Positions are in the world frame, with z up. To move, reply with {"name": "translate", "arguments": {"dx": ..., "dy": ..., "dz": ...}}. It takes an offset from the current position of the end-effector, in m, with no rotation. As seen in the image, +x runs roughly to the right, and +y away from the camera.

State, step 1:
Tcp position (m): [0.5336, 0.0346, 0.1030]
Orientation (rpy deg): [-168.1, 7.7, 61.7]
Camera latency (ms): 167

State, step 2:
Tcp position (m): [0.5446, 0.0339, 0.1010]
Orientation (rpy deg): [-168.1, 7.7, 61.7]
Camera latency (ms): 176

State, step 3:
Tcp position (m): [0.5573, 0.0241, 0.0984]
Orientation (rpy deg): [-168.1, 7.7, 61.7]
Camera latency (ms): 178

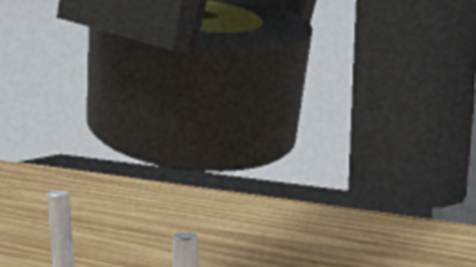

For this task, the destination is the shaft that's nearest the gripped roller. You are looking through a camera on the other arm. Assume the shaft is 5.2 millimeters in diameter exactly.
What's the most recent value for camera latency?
178 ms
